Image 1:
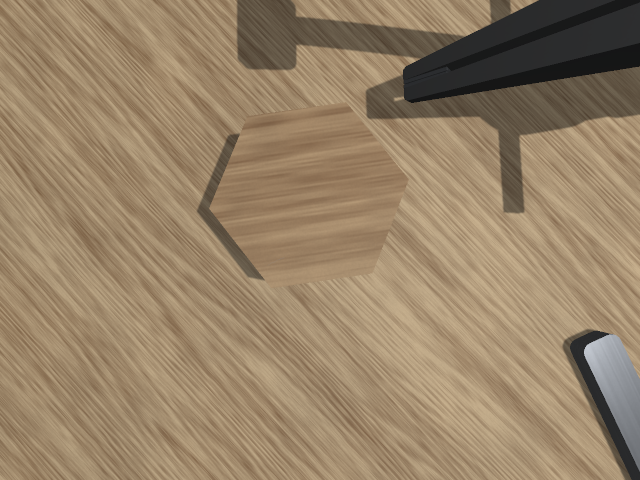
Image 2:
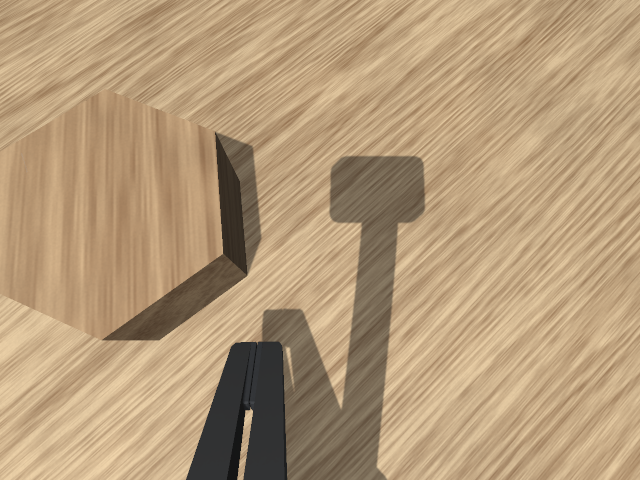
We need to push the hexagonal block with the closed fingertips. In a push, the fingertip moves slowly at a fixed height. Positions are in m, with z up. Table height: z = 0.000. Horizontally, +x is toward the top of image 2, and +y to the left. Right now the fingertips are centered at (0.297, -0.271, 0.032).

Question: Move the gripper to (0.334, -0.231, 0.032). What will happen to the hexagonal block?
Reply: It slides along with almost no turn.

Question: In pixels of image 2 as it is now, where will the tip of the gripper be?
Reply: (141, 230)

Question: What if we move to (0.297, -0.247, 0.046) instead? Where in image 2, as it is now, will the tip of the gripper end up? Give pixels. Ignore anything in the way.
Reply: (161, 344)

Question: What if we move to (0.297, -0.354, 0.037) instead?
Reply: (537, 345)
